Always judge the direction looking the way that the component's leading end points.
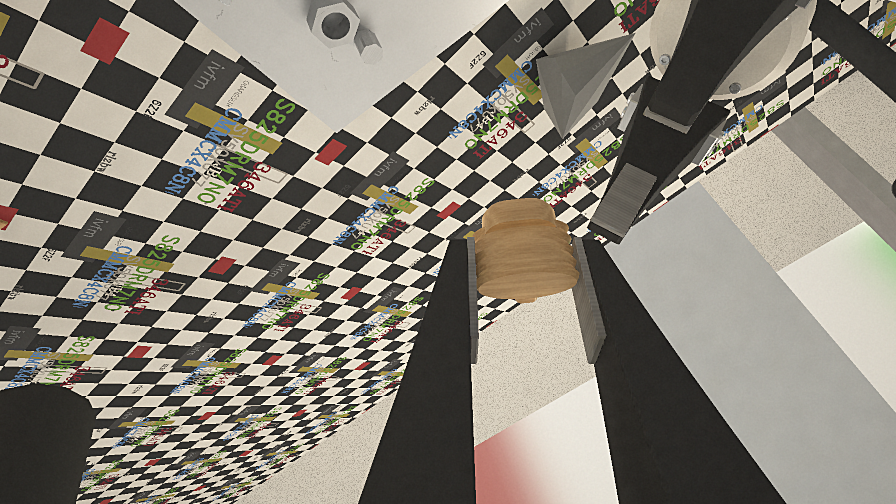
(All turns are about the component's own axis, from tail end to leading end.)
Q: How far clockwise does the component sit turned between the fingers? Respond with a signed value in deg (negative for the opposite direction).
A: -8
